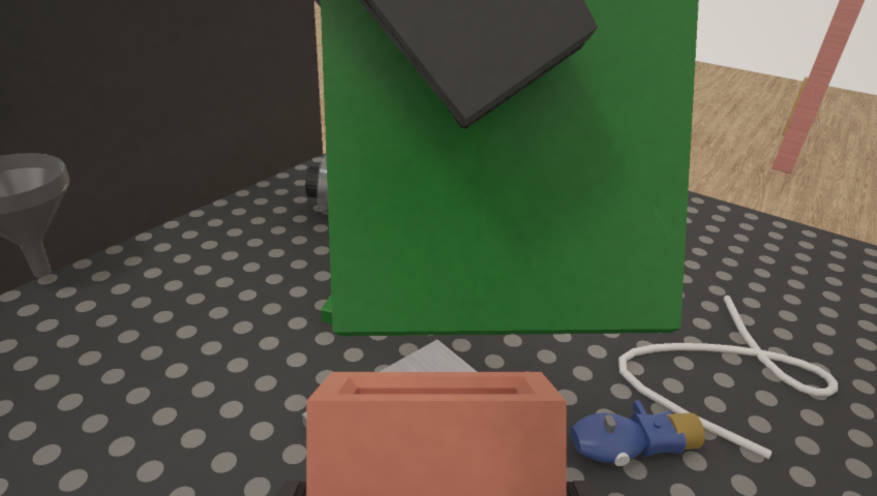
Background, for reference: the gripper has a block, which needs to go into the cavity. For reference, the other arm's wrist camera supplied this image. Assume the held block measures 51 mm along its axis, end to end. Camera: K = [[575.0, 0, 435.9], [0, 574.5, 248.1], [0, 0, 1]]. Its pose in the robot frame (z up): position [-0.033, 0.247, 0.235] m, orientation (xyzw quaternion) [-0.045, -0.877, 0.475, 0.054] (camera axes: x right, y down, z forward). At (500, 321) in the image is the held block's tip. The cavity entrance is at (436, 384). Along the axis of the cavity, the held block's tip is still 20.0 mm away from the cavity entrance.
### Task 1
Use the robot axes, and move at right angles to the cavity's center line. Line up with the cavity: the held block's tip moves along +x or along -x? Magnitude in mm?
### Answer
-x, 1.3 mm
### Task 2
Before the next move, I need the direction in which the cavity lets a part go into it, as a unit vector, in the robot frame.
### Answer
[0.03, 0.55, -0.84]
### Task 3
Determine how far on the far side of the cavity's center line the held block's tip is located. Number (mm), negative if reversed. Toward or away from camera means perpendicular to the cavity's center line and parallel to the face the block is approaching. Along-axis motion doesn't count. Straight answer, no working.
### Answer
-57.3
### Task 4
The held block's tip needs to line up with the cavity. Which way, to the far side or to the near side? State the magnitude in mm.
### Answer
far side, 57.3 mm
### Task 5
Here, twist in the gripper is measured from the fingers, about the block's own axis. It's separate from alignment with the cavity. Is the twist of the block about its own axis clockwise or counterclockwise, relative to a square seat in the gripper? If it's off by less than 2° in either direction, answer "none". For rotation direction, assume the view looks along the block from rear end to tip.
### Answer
none
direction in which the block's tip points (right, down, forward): [0.01, 0.99, 0.15]
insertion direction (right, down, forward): [0.00, 1.00, 0.00]
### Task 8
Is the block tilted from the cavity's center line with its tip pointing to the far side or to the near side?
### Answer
far side
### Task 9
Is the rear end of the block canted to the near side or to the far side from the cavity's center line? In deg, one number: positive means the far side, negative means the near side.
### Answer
-9
